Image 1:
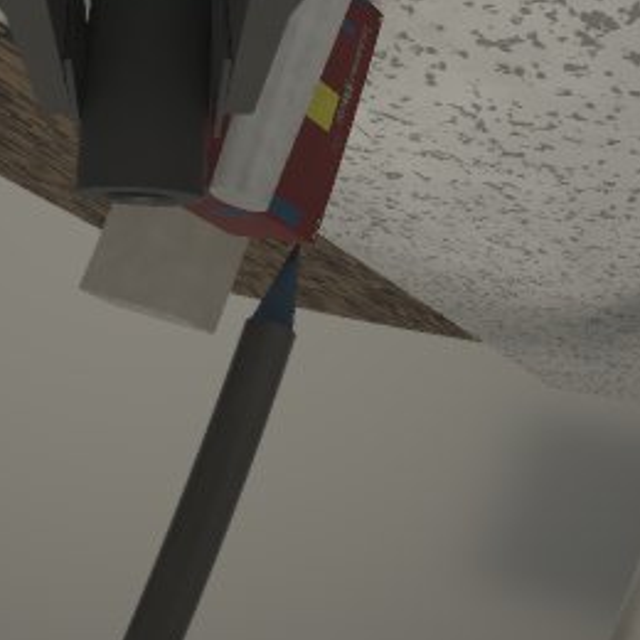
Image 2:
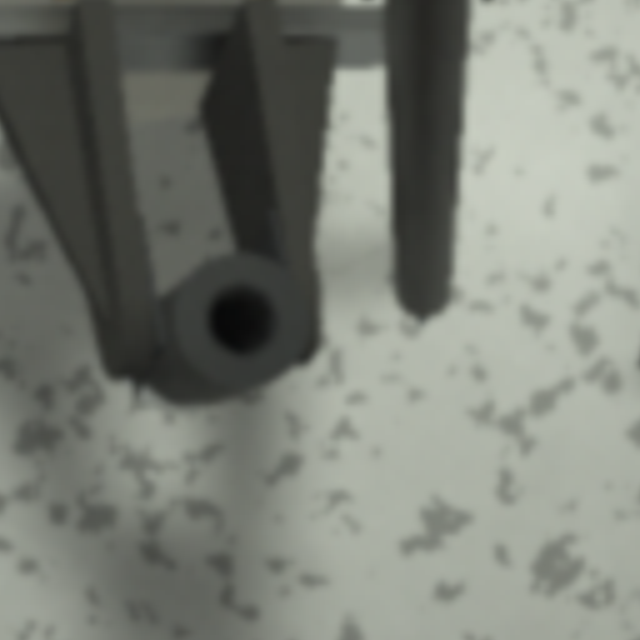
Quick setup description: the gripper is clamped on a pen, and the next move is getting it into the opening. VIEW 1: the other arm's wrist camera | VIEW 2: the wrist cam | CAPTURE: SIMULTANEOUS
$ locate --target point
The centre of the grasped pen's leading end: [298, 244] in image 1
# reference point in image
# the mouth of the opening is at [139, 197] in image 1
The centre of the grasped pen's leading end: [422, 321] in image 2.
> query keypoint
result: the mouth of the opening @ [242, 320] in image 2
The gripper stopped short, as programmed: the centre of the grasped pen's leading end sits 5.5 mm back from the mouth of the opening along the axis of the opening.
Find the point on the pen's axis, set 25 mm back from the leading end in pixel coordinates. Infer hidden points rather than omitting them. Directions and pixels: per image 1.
[245, 402]
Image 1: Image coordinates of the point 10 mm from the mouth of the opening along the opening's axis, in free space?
[135, 265]
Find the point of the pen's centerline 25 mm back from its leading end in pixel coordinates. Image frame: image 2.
[423, 263]
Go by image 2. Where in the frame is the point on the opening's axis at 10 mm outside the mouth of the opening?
[259, 310]
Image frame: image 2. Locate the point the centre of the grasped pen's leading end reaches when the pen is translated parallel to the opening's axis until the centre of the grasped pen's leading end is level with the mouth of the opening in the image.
[409, 327]
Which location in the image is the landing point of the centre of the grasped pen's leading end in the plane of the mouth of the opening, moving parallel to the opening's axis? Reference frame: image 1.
[299, 207]
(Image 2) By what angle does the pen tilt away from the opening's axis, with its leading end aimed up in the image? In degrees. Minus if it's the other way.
-17
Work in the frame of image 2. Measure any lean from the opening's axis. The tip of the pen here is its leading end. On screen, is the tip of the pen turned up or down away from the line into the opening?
down
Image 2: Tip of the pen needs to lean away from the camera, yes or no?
No
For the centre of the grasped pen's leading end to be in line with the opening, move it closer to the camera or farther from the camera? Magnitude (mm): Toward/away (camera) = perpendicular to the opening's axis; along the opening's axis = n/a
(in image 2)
21.8 mm closer
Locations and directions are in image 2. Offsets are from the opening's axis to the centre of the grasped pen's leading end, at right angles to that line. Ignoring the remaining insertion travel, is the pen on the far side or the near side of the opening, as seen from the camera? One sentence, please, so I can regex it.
It is on the far side.
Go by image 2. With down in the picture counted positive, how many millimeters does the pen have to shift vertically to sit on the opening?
-10.7 mm
